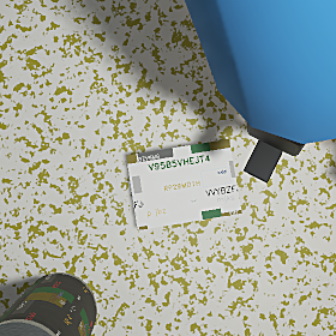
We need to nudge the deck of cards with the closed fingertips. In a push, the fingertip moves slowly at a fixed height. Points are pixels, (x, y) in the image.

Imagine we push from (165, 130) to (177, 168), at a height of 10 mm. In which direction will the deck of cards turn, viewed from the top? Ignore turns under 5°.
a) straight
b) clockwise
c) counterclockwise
a
